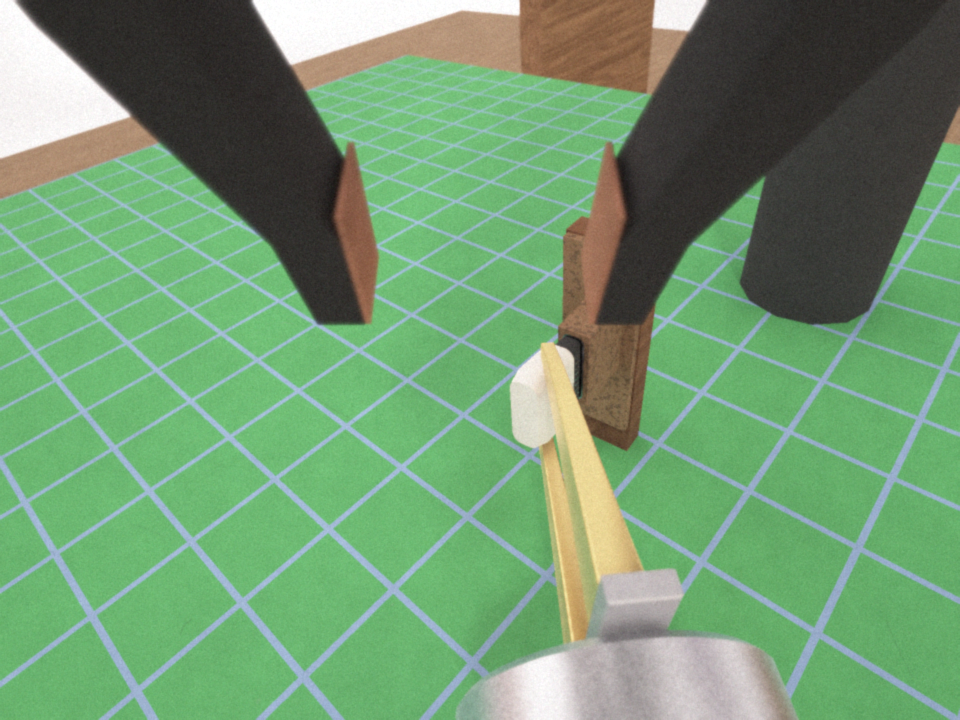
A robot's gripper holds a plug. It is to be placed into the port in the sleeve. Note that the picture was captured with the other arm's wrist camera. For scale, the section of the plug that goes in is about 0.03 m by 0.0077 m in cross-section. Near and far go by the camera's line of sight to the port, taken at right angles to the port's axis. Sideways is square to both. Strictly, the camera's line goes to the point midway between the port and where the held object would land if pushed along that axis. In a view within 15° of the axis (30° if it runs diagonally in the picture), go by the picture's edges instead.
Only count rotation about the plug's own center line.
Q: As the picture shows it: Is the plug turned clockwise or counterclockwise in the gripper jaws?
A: Counterclockwise
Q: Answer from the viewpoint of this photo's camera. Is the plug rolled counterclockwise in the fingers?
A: Yes
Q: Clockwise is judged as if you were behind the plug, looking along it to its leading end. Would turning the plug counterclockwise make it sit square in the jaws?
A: No
